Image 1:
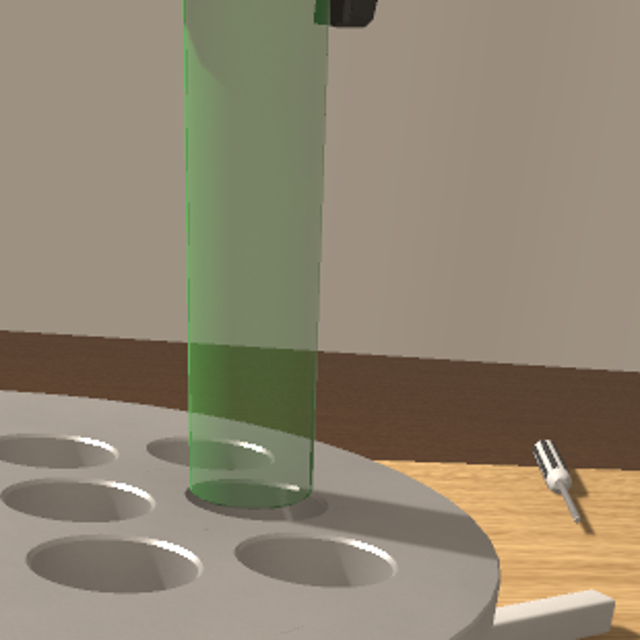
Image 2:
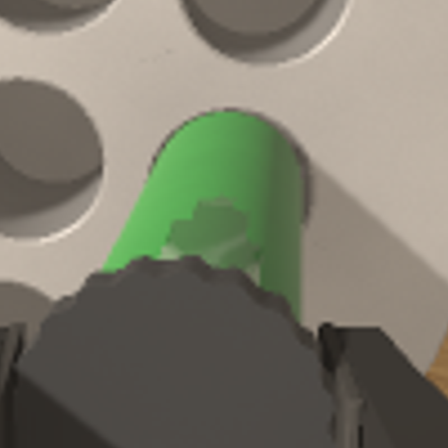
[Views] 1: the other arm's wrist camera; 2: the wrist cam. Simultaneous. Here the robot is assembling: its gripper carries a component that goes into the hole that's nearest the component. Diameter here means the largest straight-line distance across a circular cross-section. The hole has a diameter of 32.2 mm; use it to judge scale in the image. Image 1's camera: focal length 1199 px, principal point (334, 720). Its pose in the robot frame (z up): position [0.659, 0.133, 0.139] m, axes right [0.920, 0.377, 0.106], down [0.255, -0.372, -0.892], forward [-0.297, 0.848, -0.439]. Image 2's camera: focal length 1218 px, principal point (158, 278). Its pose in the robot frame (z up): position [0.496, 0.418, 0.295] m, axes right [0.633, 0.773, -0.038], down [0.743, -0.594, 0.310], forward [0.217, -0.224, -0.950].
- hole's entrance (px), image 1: (257, 499)
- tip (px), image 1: (251, 492)
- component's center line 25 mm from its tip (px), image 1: (252, 384)
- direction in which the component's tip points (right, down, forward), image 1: [-0.04, 0.88, 0.47]
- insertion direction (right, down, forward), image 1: [-0.11, 0.89, 0.44]
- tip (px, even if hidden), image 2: (228, 183)
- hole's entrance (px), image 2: (230, 193)
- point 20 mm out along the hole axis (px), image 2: (232, 219)
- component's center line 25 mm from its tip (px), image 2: (220, 216)
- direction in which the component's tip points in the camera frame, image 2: [0.11, -0.31, 0.95]
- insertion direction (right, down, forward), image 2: [0.04, -0.31, 0.95]
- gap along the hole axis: 1 mm
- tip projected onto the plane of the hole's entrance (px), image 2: (227, 182)
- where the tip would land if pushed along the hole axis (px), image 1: (251, 496)
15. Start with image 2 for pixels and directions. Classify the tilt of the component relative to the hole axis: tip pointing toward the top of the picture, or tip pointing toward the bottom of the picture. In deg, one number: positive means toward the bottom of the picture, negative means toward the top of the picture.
0.0
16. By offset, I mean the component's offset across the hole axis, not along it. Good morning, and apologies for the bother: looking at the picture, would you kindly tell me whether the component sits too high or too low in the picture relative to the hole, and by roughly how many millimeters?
Too high, by 2 mm
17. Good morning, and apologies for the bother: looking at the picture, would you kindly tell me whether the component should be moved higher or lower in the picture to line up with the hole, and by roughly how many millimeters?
Lower, by 2 mm
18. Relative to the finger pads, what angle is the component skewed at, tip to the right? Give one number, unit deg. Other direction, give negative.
6.3
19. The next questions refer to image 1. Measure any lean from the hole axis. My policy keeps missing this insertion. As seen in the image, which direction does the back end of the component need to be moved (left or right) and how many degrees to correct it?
Right, 3.7 degrees
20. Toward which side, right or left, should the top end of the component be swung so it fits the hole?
right
